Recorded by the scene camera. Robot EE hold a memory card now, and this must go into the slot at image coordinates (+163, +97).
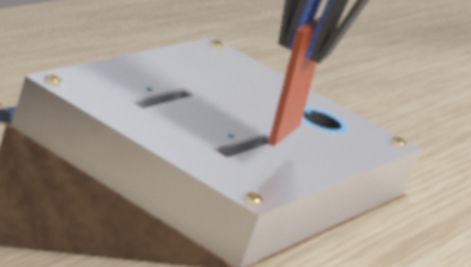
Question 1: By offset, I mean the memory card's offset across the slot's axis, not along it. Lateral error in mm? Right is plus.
35.1 mm

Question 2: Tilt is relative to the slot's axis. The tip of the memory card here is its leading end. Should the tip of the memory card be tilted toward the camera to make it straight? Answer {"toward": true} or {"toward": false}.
{"toward": false}

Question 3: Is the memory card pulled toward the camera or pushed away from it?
pulled

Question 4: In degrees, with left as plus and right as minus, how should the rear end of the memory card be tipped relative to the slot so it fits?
-5°
